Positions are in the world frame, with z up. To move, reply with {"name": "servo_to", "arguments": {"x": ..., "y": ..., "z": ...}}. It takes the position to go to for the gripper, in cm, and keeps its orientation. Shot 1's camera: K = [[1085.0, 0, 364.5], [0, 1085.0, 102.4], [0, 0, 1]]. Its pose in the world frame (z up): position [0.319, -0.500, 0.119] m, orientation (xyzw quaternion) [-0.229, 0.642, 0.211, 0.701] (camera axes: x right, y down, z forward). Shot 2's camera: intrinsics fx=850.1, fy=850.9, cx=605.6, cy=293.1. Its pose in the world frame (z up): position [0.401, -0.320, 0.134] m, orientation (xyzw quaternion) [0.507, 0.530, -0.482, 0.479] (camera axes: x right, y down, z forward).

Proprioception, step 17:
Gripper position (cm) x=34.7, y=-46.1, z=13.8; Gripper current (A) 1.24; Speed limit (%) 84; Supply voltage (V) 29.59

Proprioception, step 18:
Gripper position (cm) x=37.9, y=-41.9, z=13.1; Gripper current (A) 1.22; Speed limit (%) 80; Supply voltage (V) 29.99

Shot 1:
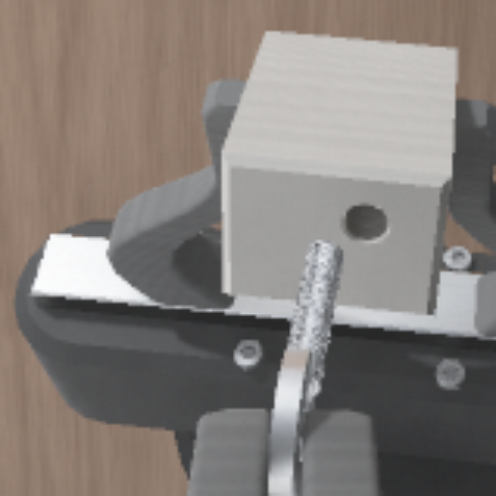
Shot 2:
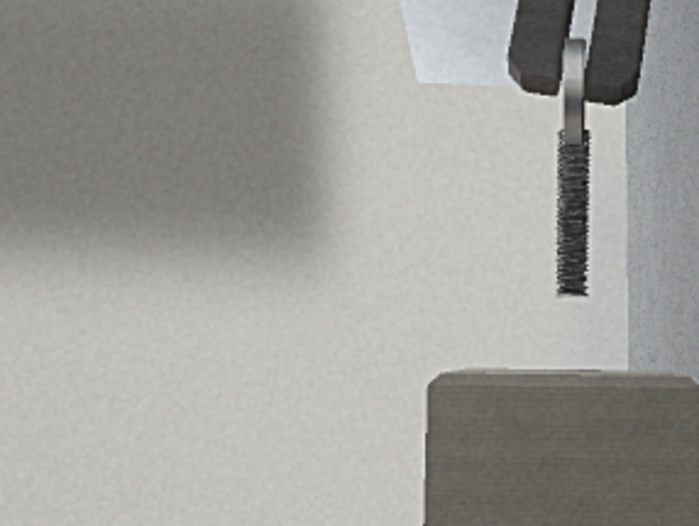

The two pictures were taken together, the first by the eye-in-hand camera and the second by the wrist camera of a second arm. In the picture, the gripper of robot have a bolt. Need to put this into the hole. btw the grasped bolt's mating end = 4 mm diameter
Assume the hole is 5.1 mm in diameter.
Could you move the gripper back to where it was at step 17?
{"name": "servo_to", "arguments": {"x": 34.7, "y": -46.1, "z": 13.8}}

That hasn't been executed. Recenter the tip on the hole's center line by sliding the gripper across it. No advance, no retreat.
{"name": "servo_to", "arguments": {"x": 37.9, "y": -41.7, "z": 12.7}}

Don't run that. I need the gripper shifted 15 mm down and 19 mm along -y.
{"name": "servo_to", "arguments": {"x": 37.9, "y": -43.8, "z": 11.6}}
